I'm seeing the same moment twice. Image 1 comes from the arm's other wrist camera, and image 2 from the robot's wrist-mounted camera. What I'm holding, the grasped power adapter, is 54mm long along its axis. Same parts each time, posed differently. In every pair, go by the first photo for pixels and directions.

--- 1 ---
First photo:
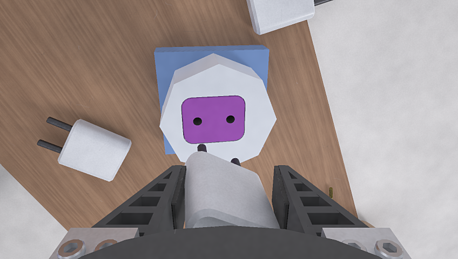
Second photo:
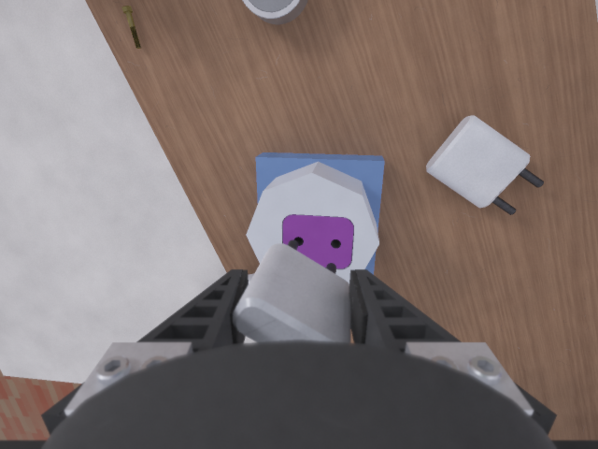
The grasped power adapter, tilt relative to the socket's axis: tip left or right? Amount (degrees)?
0°

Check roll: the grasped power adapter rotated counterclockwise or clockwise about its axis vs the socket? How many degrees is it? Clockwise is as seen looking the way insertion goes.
30° clockwise

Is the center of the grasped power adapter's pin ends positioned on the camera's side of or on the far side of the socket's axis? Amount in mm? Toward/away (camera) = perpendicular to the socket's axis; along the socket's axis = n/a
6.0 mm to the far side
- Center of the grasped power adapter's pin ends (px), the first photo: [218, 154]
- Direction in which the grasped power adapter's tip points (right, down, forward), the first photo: [-0.15, -0.43, 0.89]
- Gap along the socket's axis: 27.2 mm

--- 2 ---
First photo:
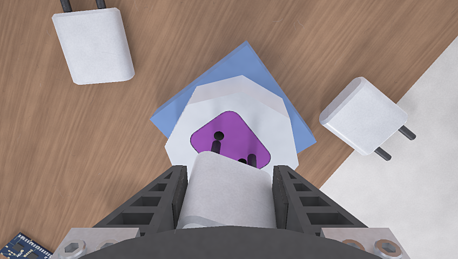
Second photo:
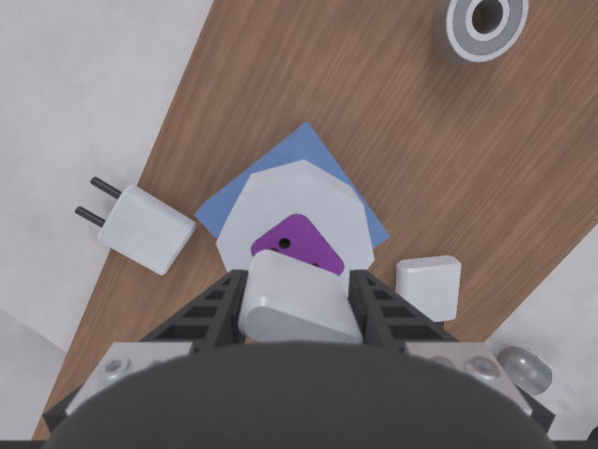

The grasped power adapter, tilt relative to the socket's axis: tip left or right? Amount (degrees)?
1° right

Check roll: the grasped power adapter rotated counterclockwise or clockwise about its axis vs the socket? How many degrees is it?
30° counterclockwise

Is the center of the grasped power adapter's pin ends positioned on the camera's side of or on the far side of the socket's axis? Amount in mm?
0.1 mm to the camera's side
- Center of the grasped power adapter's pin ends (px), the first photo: [234, 150]
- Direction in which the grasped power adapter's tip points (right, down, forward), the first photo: [0.06, -0.51, 0.86]
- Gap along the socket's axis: 0.5 mm

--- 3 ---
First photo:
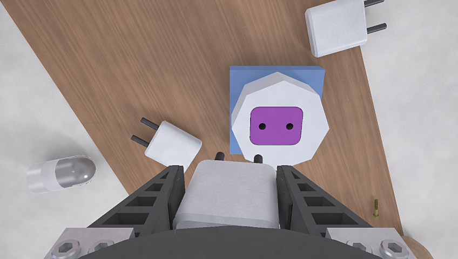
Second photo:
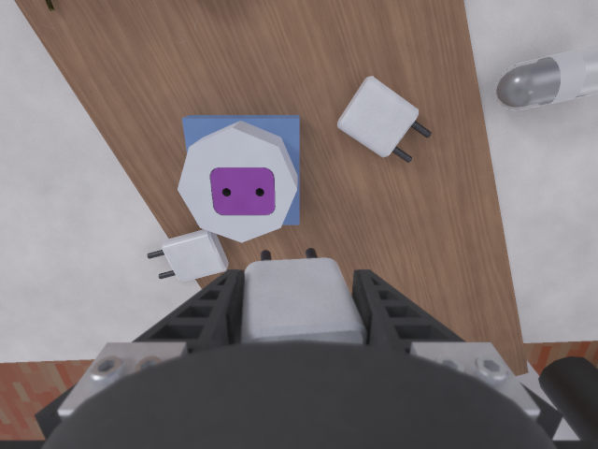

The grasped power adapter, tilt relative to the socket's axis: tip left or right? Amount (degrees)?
7° right

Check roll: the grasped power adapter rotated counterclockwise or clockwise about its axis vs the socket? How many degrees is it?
1° clockwise

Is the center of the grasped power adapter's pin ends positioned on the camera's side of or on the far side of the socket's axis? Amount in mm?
13.8 mm to the camera's side
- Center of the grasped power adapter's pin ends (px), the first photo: [239, 156]
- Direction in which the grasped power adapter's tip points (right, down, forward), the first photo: [0.12, -0.39, 0.91]
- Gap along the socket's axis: 56.9 mm

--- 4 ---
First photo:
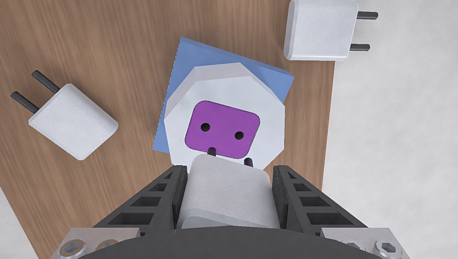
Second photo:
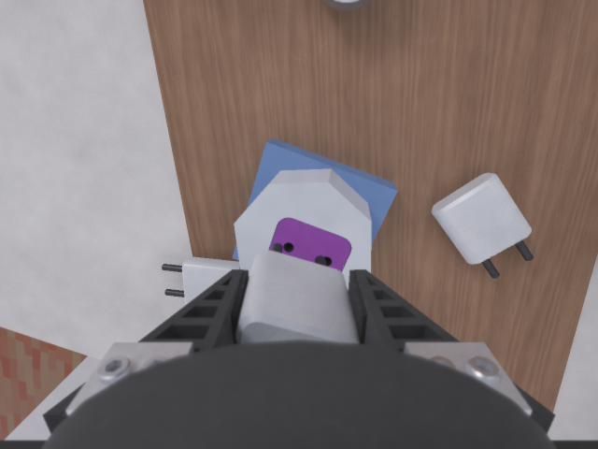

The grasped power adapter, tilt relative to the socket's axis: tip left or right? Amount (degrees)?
7° right

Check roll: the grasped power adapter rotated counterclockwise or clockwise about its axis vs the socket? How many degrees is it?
0°

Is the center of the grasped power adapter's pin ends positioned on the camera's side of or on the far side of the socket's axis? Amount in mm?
7.3 mm to the far side
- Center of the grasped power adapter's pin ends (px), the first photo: [230, 155]
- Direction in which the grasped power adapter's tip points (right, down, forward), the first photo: [0.00, -0.40, 0.92]
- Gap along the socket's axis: 13.4 mm

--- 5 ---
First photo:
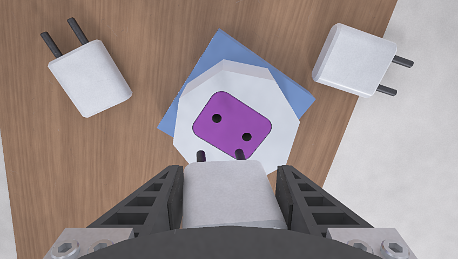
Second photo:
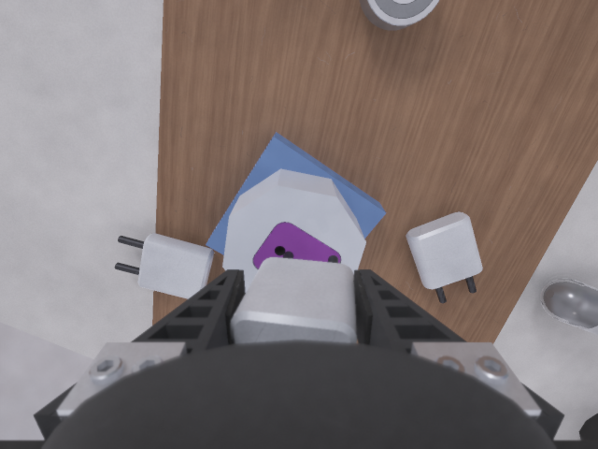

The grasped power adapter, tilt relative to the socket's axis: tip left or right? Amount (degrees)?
8° left

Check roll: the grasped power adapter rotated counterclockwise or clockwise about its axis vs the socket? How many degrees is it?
32° counterclockwise

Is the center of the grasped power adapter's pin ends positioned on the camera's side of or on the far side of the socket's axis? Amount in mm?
8.6 mm to the far side
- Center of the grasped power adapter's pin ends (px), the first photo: [219, 152]
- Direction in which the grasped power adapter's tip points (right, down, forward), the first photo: [-0.13, -0.46, 0.88]
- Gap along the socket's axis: 11.6 mm

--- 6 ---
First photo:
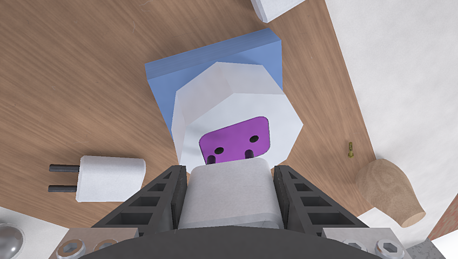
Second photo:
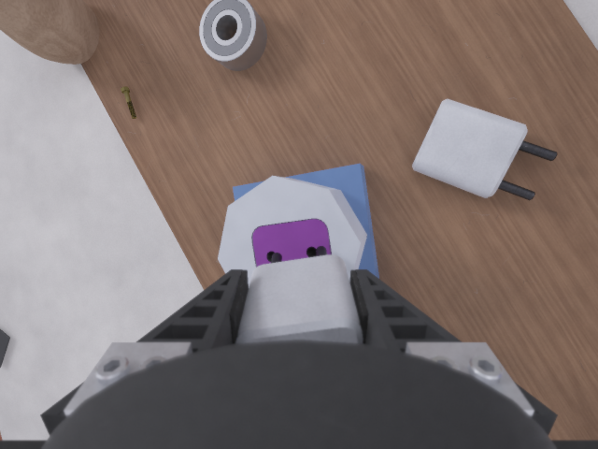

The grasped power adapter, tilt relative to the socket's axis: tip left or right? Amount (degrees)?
10° right

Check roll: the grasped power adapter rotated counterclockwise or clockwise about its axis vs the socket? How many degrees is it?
2° clockwise

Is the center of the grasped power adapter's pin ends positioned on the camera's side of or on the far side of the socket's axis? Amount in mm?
0.2 mm to the far side
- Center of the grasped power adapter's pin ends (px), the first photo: [230, 155]
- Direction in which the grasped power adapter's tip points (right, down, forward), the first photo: [0.00, -0.40, 0.92]
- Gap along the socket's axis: 4.6 mm
